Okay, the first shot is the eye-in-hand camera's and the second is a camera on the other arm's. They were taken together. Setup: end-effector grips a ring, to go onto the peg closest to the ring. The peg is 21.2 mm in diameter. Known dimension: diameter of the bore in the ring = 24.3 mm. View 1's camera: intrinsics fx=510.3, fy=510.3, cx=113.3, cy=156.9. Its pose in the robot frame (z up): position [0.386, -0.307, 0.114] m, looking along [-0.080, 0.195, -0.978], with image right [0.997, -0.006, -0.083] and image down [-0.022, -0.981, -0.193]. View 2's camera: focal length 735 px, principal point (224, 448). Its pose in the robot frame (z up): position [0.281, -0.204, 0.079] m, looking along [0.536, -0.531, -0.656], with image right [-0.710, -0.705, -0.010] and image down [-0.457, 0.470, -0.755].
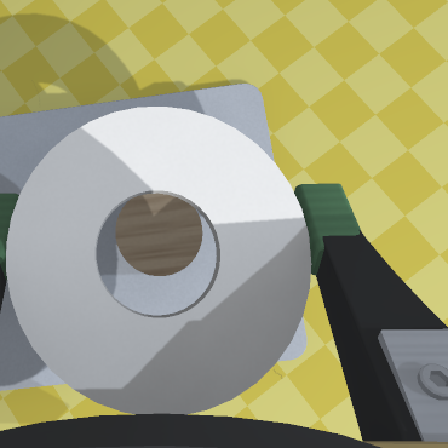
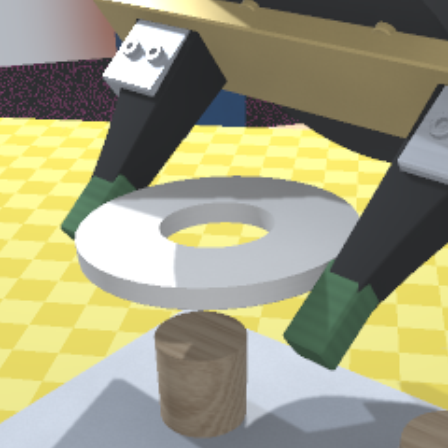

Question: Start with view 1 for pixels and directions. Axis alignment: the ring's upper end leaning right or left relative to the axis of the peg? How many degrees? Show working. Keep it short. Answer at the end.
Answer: Bottom at (156, 252)
10 mm back along its center line: (159, 252)
If it were straight, that would be at (156, 252)
The difference has a component of 3.2 px right
At about 5.47 px/mm, that's 3.2 / 5.47 = 0.6 mm
Its upper end leans asin(0.6 / 10) = 3° that way, so its bottom points left
So: 3 degrees right
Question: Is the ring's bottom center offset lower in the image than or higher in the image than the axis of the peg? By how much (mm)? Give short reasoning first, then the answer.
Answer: Bottom at (156, 252), peg at (158, 231)
Gap along the axis ≈ 20.4 mm
Pushed straight on, it lands at (156, 253)
Its miss has a component of 22.1 px toward the bottom of the picture
Scale that way ≈ 4.18 px/mm
Offset = 22.1 / 4.18 = 5.3 mm
So: 5.3 mm lower
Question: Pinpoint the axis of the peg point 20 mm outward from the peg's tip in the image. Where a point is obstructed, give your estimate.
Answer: (159, 226)
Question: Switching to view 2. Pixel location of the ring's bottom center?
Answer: (218, 244)
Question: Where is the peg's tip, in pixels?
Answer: (200, 335)
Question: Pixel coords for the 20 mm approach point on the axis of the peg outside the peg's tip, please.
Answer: (198, 253)
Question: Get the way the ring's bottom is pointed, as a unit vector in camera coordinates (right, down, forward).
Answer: [0.05, 0.78, 0.62]
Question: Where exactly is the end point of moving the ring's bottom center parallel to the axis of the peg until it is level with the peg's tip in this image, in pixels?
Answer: (219, 327)
